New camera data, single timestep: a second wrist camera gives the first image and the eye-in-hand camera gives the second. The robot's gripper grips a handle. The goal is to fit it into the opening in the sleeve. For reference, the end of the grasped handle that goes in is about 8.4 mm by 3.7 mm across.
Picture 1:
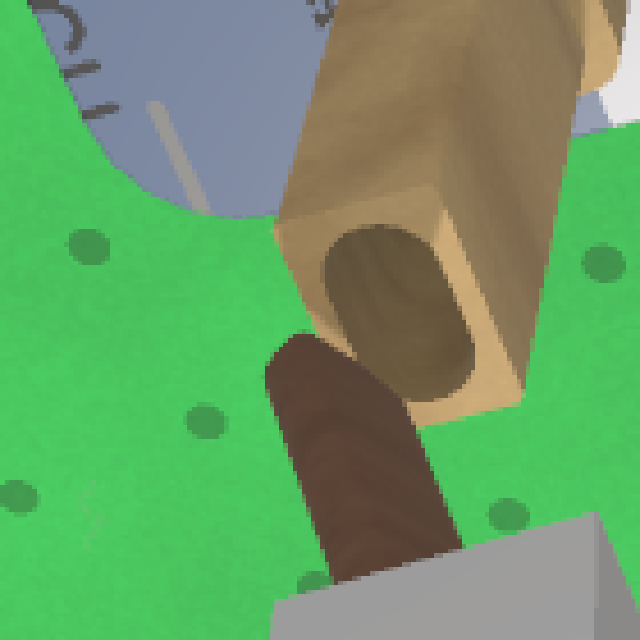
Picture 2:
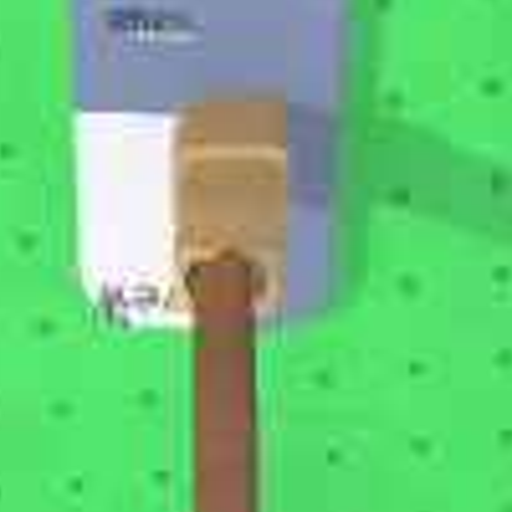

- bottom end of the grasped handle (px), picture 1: (324, 365)
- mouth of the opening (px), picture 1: (399, 314)
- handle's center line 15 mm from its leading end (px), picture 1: (373, 495)
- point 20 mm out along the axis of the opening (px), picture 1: (347, 540)
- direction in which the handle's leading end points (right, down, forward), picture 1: [-0.20, -0.49, 0.85]
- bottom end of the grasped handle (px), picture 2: (222, 258)
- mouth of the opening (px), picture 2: (225, 280)
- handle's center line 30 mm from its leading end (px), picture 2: (224, 428)
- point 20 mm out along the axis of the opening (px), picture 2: (222, 344)
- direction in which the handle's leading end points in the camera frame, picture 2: [-0.01, -0.78, 0.63]
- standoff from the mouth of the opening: 2.5 mm
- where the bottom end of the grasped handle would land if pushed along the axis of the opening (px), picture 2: (222, 251)
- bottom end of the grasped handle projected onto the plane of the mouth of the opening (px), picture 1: (331, 339)

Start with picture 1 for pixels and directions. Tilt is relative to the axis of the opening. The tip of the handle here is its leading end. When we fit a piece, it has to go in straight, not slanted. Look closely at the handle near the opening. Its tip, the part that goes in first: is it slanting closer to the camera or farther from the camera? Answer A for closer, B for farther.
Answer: B

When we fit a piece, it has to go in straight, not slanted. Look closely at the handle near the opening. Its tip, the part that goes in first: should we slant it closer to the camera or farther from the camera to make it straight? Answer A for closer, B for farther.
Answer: A

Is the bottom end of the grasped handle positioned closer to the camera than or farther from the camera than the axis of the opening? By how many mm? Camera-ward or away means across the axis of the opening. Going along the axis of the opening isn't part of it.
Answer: farther, 2.5 mm

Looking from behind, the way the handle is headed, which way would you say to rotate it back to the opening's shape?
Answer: Clockwise.

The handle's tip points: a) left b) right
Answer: a

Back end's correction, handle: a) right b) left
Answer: b
